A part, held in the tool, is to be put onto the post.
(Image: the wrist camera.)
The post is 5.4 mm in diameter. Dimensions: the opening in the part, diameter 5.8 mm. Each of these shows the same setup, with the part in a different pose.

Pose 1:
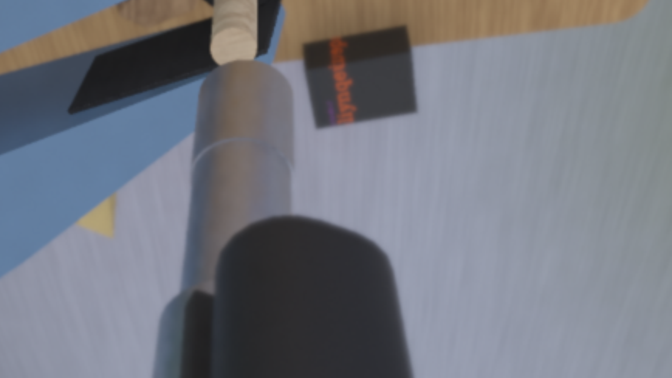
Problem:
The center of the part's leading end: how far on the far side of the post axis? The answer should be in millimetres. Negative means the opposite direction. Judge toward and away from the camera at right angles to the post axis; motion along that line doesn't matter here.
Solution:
1

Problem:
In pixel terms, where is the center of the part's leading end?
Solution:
(246, 99)

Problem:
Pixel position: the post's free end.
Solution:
(233, 48)

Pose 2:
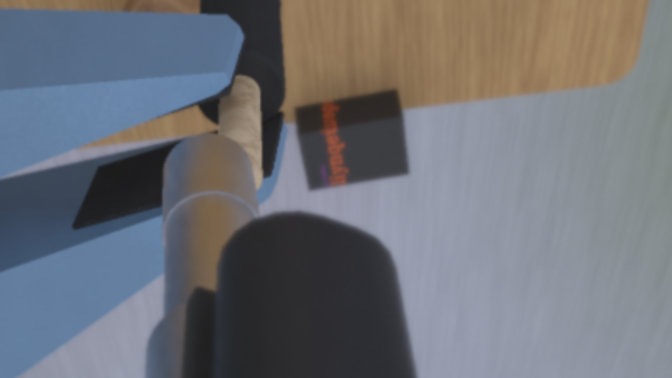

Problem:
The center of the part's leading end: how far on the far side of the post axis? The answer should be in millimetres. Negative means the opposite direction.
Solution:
-1

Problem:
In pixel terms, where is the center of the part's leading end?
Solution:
(208, 173)

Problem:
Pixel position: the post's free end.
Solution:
(239, 178)

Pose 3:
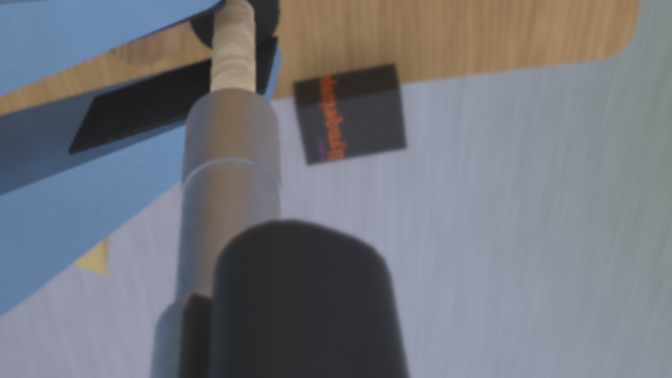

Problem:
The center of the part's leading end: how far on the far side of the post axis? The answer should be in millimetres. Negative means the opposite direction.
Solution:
0

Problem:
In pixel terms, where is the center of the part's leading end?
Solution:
(232, 127)

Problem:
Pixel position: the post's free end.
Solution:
(233, 90)

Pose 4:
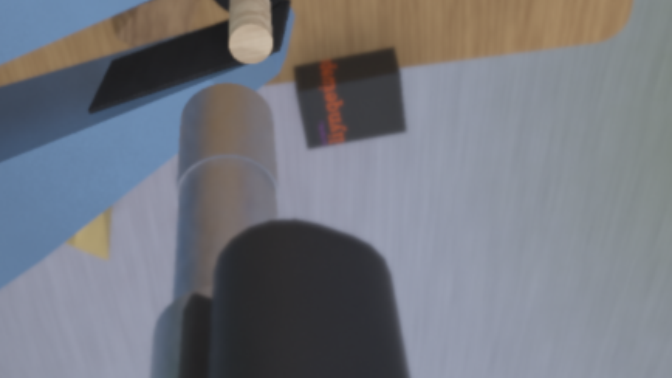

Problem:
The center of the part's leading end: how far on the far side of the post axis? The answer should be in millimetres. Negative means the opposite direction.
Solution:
1

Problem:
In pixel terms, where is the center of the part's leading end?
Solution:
(226, 122)

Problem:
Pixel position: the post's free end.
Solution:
(250, 44)

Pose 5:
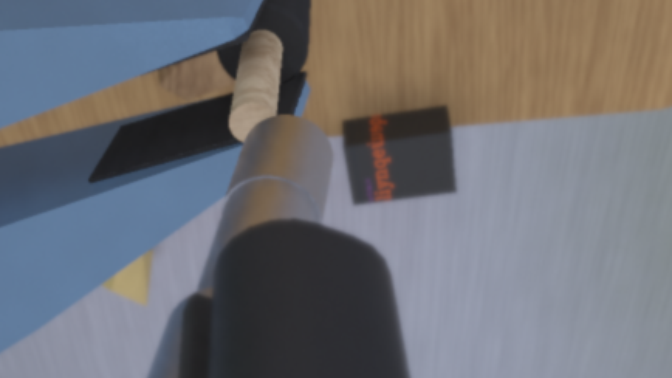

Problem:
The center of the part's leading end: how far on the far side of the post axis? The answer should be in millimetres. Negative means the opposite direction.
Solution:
2

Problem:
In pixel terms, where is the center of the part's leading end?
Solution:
(287, 155)

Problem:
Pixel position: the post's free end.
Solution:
(252, 123)

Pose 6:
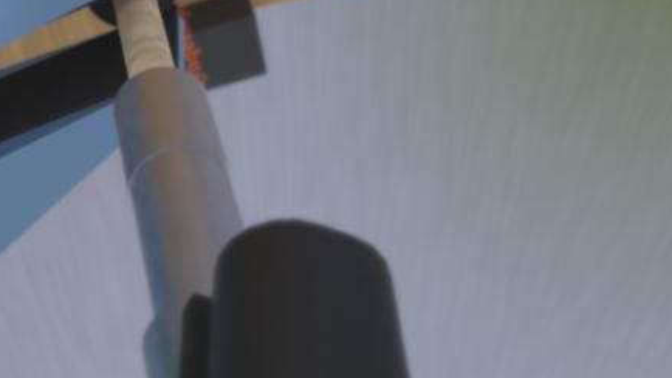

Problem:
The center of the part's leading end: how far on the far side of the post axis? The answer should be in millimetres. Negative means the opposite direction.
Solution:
0

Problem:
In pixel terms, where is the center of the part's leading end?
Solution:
(160, 106)

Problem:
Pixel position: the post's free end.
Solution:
(152, 74)

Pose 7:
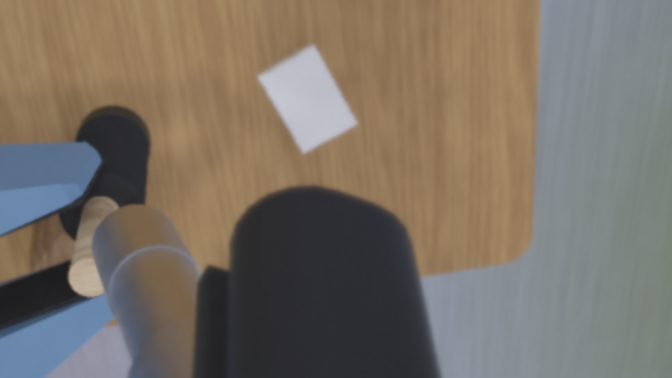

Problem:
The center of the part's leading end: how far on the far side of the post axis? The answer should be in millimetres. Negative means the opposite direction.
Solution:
-6

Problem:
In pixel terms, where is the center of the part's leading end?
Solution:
(134, 244)

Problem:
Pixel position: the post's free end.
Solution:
(90, 277)
